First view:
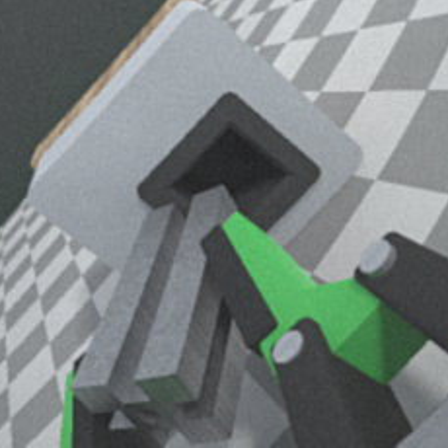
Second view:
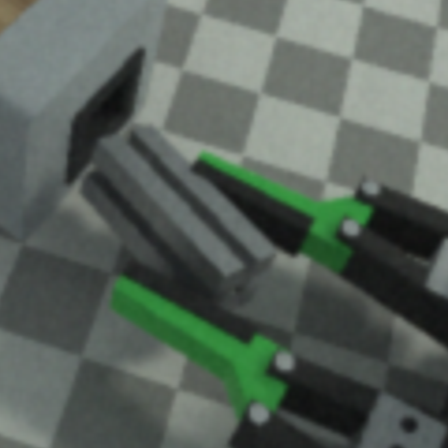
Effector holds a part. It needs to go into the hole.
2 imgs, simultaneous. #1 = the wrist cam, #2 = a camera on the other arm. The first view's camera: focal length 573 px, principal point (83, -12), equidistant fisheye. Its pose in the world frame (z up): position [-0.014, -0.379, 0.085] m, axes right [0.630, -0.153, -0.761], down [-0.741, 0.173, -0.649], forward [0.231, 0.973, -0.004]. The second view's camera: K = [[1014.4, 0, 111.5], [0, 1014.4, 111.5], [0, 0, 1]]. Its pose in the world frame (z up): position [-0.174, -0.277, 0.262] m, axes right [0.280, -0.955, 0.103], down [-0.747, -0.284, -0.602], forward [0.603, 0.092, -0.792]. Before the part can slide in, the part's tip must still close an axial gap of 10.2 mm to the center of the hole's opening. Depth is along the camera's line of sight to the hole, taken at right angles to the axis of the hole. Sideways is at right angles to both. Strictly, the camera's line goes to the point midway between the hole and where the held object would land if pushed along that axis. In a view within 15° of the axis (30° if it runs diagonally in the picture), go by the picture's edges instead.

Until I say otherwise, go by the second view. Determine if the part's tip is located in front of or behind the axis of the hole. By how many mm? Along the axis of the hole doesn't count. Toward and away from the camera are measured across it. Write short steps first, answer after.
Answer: The second view: tip at (115, 157), hole at (106, 118)
The first view: tip at (204, 231), hole at (231, 184)
Let g be the gap along the axis, d the offset away from the second view's camera, and s the offset downward in the second view
s ≈ 8.4 mm
In the second view it looks 7.9 mm out along the axis: 0.96 g + 0.28 d = 7.9
In the first view it looks -10.3 mm across the axis (right is positive): 0.83 d - 0.56 s = -10.3
Solving: g = 10.2 mm, d = -6.7 mm
Answer: In front, 6.7 mm
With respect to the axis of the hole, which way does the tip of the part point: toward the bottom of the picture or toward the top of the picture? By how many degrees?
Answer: Up, 12 degrees
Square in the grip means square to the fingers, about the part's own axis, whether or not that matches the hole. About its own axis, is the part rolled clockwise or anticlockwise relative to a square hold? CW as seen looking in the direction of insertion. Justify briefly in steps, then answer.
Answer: Across its tip, its midline runs from (88, 166) to (140, 149)
Square in the fingers, that would run from (86, 174) to (142, 141)
So it's rolled about 19° clockwise
Answer: Clockwise
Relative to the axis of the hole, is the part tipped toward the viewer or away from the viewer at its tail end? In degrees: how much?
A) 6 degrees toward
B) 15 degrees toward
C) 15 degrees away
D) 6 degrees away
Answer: B
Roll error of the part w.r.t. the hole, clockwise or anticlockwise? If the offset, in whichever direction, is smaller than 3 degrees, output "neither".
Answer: Clockwise
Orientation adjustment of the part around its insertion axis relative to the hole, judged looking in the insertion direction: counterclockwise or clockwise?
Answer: counterclockwise
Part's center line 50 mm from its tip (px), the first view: (154, 404)
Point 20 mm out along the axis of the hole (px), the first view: (248, 220)
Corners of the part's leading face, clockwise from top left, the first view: (147, 212), (223, 184), (261, 248), (187, 271)
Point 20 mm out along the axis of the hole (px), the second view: (163, 153)
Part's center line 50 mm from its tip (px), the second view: (231, 282)
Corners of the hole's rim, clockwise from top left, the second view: (130, 74), (123, 117), (83, 161), (89, 119)
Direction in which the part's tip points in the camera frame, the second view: [-0.60, -0.62, 0.51]
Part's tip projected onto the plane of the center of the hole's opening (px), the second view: (85, 139)
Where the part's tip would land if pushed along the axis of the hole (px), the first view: (198, 212)
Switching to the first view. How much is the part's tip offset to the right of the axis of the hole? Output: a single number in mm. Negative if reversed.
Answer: -10.0
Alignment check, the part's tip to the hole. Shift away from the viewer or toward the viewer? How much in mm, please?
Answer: Toward, 3.9 mm
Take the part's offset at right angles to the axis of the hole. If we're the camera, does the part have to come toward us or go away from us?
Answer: toward us
